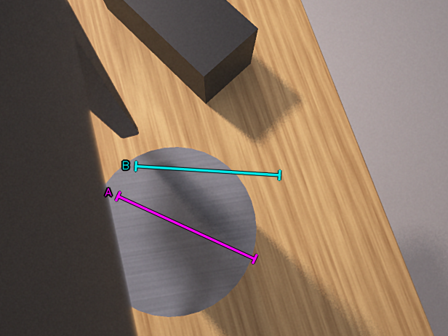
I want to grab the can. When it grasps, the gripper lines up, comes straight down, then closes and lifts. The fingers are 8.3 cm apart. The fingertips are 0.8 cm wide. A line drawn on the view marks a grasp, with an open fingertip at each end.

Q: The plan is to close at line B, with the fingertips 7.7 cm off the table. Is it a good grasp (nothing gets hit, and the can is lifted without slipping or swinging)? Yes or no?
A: No
